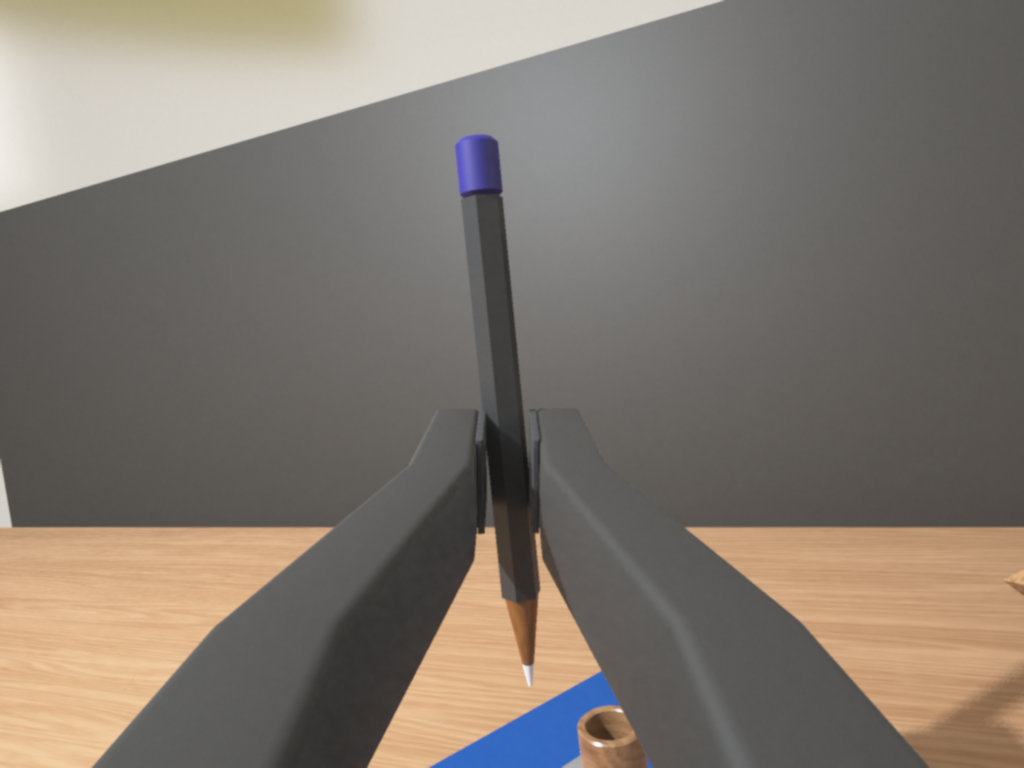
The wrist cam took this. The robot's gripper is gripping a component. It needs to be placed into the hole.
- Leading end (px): (530, 685)
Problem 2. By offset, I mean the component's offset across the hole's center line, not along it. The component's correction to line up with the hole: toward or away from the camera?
Toward
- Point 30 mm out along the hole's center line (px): (593, 584)
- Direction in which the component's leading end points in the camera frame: [0.10, 0.99, 0.09]
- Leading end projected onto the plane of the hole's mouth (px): (534, 714)
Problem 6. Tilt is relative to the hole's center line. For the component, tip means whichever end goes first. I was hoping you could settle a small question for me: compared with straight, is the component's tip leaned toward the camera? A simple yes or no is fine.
No
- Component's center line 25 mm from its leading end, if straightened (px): (516, 574)
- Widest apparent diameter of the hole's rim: 48 px
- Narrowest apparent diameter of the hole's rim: 30 px
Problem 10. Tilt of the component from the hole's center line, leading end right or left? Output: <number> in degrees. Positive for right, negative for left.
-1
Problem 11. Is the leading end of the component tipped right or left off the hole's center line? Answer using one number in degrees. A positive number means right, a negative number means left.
-1
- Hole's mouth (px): (610, 723)
